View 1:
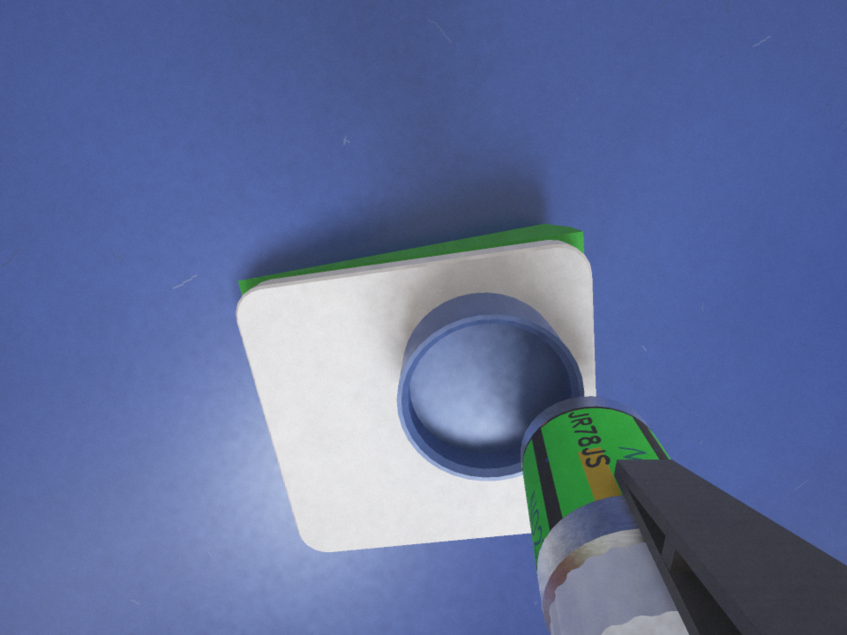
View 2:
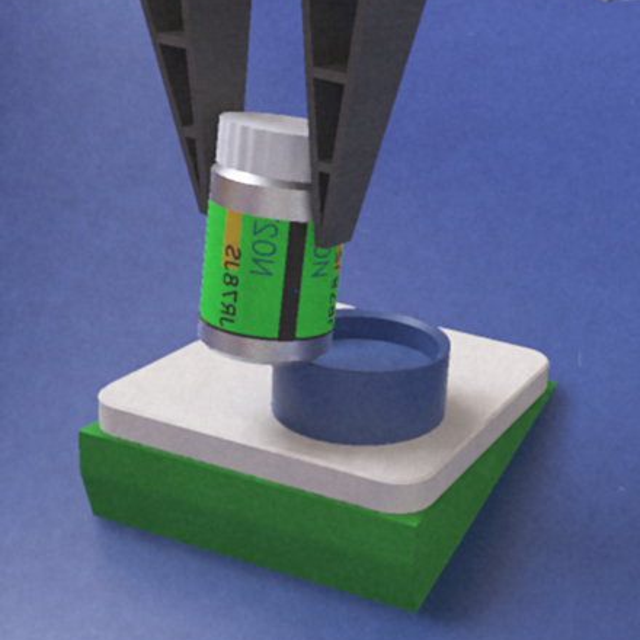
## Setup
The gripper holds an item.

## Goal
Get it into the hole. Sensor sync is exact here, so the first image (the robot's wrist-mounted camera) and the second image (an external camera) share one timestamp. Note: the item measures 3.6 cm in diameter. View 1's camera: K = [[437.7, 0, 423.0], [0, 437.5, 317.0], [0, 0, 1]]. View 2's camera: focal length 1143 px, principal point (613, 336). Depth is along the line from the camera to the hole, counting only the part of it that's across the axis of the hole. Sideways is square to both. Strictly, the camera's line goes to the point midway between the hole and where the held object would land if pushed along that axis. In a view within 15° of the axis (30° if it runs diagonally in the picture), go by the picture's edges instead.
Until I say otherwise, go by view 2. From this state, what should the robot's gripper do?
Tilt the item's tail end 4° left and 4° toward the camera, pivoting on its leading end. Shift the item 27.5 mm right and 13.0 mm away from the camera. Then guide it straight in.
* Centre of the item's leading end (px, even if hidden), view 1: (584, 450)
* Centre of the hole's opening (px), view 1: (489, 403)
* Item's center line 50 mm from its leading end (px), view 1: (649, 617)
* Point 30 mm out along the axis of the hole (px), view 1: (506, 472)
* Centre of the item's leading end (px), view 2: (265, 346)
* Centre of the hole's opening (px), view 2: (363, 338)
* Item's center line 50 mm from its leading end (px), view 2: (282, 171)
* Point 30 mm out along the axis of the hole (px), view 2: (368, 242)
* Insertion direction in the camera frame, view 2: [-0.13, 0.93, 0.35]
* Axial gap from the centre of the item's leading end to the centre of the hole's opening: 1.7 mm
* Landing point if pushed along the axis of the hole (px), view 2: (265, 351)
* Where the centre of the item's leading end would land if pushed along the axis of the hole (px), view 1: (582, 446)
